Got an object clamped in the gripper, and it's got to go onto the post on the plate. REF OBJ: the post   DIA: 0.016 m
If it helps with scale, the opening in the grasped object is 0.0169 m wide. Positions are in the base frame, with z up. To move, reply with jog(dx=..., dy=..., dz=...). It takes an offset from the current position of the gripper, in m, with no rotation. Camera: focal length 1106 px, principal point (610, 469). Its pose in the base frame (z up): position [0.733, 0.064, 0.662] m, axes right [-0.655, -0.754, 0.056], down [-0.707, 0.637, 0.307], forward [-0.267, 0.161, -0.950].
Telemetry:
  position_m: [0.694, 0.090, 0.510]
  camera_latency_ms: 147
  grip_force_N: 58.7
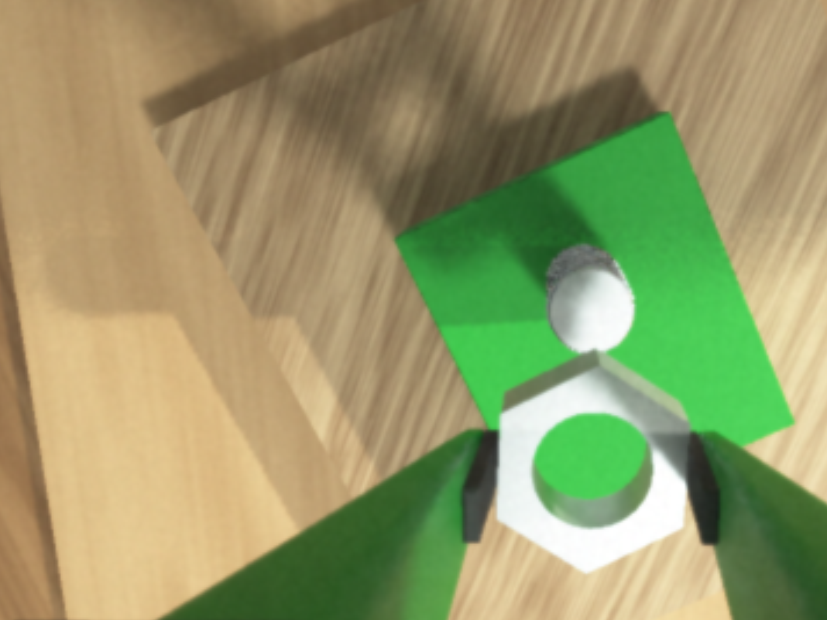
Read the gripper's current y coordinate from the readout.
0.090 m
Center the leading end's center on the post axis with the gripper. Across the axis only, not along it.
jog(dx=0.009, dy=-0.010, dz=0.000)
